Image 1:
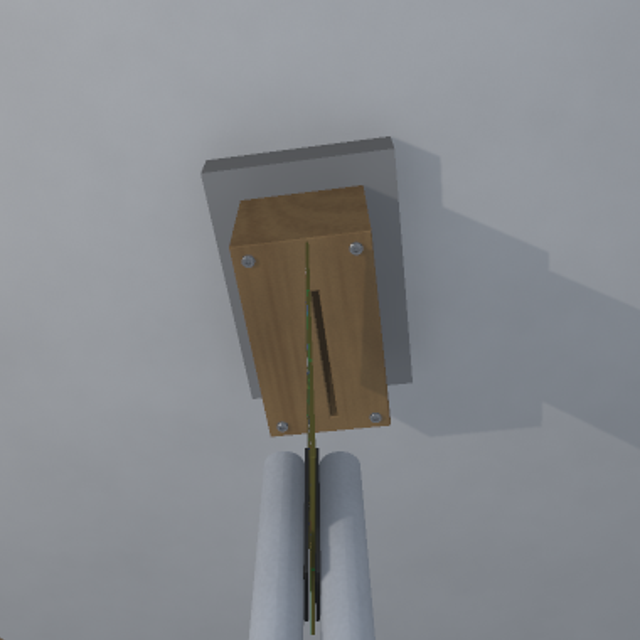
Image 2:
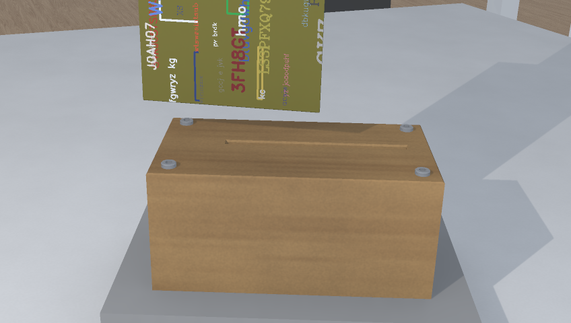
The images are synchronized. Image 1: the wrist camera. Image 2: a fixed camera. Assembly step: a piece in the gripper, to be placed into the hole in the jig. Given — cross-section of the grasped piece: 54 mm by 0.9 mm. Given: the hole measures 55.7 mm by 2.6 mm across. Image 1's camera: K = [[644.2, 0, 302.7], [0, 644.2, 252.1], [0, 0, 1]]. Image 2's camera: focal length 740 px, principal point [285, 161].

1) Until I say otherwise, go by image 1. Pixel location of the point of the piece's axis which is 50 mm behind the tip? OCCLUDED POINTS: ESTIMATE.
[310, 428]
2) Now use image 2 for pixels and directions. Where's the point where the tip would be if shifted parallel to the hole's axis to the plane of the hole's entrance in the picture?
[230, 145]
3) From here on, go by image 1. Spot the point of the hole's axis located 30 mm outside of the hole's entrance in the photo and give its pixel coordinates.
[326, 416]
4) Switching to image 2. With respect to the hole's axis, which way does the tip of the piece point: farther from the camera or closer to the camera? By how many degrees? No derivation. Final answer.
closer, 1.2°
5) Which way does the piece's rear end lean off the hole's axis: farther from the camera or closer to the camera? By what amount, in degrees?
farther, 1.2°
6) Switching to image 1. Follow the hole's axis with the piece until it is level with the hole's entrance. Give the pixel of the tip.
[307, 295]
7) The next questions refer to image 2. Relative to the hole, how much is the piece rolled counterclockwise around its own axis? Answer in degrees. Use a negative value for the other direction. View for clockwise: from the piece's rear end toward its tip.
-7.7
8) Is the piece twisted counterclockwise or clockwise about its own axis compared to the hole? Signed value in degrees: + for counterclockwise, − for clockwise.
-7.7
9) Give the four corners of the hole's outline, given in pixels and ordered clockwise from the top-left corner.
[227, 140], [406, 145], [407, 148], [226, 143]
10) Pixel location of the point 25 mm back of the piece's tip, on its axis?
[229, 23]
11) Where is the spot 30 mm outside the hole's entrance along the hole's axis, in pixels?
[320, 49]
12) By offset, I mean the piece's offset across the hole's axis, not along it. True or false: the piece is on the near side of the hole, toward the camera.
True
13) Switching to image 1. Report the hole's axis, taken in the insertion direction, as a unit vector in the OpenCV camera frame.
[0.01, -0.47, 0.88]
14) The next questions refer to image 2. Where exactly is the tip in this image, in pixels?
[230, 106]
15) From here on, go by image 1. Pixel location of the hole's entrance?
[325, 357]
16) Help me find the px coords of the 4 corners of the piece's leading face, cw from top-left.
[305, 245], [308, 245], [308, 380], [306, 380]
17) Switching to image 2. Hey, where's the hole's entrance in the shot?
[316, 144]
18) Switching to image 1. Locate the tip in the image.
[307, 316]
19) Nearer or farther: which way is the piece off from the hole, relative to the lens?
Nearer
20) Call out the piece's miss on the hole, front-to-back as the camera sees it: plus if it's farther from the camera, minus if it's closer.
-26.0 mm
